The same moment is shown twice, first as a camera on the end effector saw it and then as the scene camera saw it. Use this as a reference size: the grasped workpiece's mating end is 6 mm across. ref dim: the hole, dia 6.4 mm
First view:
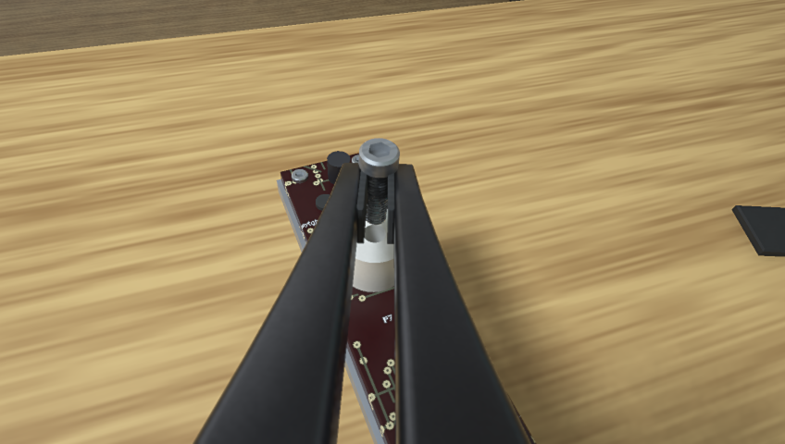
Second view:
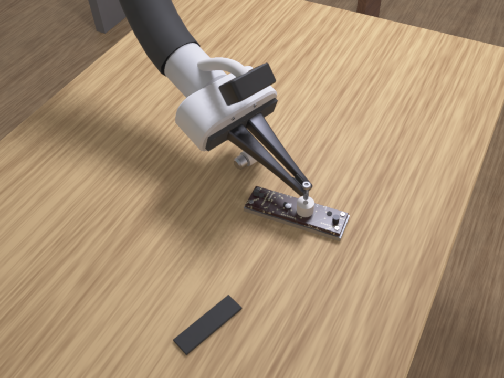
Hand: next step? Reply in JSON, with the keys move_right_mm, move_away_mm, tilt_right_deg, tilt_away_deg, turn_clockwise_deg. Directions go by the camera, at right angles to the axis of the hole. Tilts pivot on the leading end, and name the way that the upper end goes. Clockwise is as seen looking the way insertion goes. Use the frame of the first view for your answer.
{"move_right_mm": 0.0, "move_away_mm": 0.1, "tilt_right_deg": -1, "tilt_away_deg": 0, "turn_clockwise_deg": 0}
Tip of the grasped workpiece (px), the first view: x=375, y=216
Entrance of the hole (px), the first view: x=374, y=233
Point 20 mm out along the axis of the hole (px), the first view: x=377, y=182
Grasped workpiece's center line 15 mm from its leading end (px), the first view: x=377, y=176
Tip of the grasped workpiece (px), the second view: x=305, y=198
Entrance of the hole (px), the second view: x=305, y=202
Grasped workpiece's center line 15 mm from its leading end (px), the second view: x=306, y=189
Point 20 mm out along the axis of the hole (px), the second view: x=306, y=190
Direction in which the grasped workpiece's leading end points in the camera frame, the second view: [0.04, 0.66, 0.75]
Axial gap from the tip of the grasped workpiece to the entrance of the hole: 7.1 mm
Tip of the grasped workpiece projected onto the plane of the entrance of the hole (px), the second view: x=305, y=202
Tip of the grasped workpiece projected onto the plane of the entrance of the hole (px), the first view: x=374, y=233
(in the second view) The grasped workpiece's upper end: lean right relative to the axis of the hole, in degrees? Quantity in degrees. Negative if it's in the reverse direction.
0
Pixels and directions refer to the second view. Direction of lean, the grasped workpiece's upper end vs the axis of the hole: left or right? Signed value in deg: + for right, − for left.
0
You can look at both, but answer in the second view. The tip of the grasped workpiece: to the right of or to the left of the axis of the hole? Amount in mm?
0.0 mm
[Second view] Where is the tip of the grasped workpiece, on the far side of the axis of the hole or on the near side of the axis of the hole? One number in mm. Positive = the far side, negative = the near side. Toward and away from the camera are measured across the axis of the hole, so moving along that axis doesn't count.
0.0
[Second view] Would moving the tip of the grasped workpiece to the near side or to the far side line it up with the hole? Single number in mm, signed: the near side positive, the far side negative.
0.0
